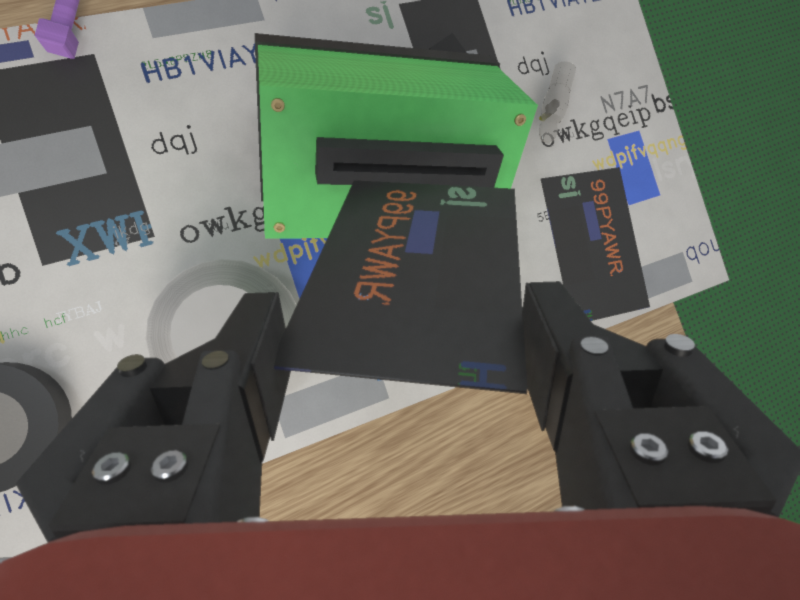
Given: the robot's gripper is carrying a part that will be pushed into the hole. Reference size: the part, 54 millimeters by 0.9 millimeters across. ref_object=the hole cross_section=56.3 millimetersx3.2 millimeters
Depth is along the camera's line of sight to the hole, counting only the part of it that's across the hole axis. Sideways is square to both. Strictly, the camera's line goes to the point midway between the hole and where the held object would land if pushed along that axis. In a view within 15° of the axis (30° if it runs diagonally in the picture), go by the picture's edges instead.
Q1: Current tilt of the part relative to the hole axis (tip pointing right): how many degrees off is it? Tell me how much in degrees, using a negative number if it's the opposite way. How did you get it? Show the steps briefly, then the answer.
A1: Tip at (432, 185)
50 mm back along its center line: (414, 275)
If it were straight, that would be at (481, 280)
The difference has a component of 56.8 px left
At about 3.83 px/mm, that's 56.8 / 3.83 = 14.8 mm
Its back end leans asin(14.8 / 50) = 17° that way, so its tip points right
Answer: 17
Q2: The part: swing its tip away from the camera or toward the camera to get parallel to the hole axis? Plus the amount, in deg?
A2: toward, 11°
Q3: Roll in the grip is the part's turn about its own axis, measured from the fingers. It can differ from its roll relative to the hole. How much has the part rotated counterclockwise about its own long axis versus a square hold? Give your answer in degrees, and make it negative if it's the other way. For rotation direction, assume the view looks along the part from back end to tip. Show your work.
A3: Across its tip, its midline runs from (357, 181) to (510, 189)
Square in the fingers, that would run from (358, 182) to (510, 188)
So it's rolled about 1° clockwise
Answer: -1
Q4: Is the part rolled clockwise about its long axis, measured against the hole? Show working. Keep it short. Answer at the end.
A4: Across its tip, its midline runs from (357, 181) to (510, 189)
Matched to the hole, that would run from (358, 170) to (507, 200)
So it's rolled about 9° counterclockwise
Answer: no
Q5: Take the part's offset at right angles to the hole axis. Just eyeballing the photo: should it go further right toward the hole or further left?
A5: It should go further left.
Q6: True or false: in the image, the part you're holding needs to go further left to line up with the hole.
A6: True
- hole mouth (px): (412, 169)
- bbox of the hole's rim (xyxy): [333, 162, 487, 175]
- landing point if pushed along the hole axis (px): (422, 166)
